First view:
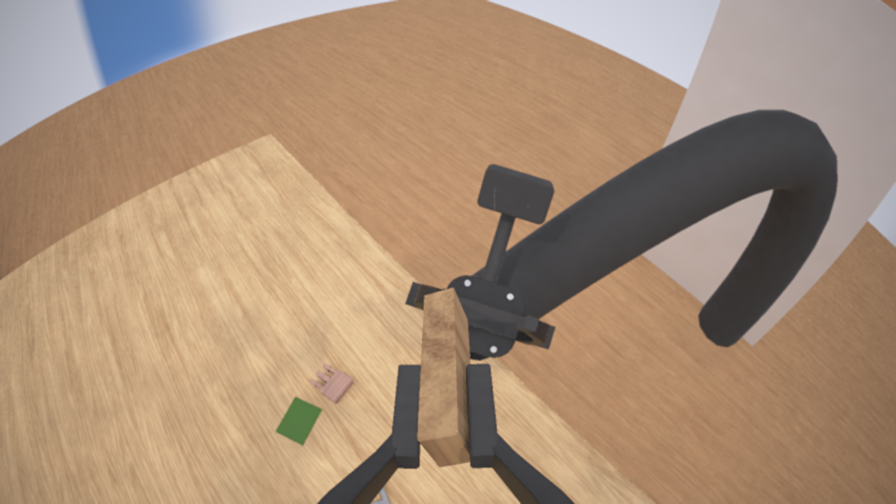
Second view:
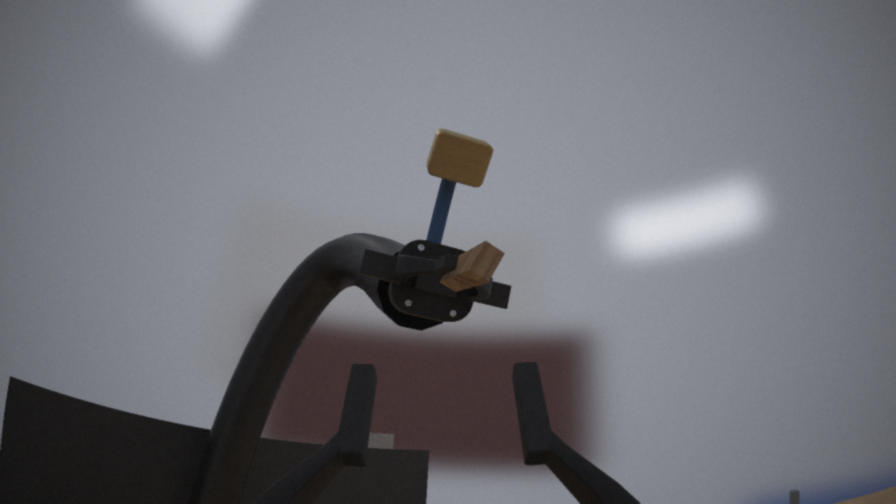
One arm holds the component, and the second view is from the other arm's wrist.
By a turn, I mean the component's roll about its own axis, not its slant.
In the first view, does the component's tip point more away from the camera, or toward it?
away
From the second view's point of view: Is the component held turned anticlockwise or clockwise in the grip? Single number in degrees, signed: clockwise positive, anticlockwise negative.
19
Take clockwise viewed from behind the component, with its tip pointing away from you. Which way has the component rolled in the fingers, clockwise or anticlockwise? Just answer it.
anticlockwise
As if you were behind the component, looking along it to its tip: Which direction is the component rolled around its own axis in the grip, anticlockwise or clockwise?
anticlockwise
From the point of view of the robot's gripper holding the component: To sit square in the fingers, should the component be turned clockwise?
yes
